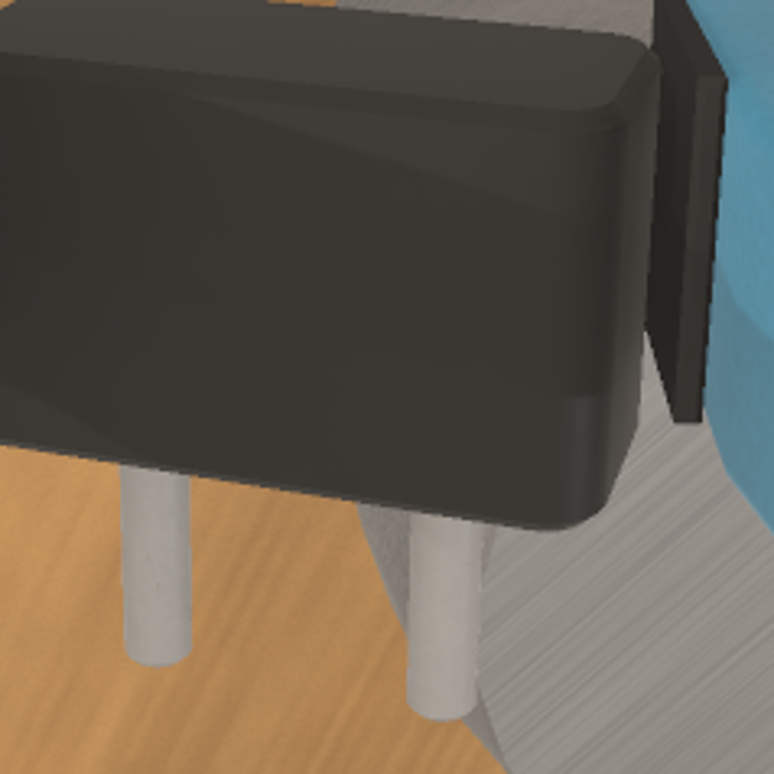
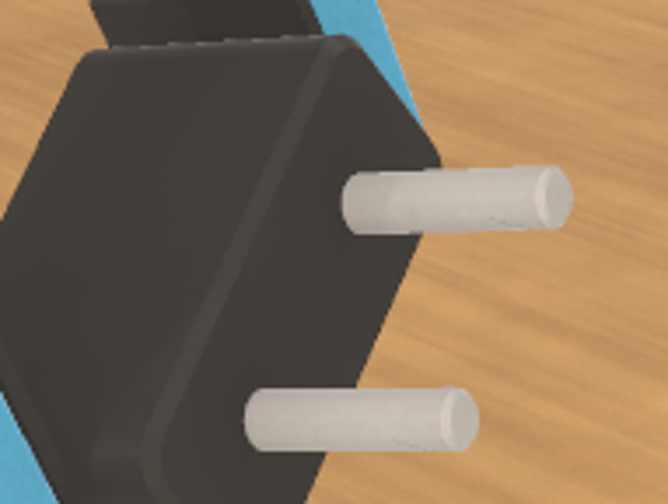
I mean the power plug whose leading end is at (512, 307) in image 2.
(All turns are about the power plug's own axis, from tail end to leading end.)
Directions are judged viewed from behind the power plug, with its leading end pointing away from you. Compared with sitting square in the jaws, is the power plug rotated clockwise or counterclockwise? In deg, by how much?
16.6° clockwise
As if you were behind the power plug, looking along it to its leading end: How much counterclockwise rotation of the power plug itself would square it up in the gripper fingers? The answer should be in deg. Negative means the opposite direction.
+16.6
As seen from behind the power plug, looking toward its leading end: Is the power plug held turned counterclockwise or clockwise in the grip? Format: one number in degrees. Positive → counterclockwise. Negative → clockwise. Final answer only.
-16.6
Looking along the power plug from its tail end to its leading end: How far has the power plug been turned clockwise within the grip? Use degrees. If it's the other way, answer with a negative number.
+16.6
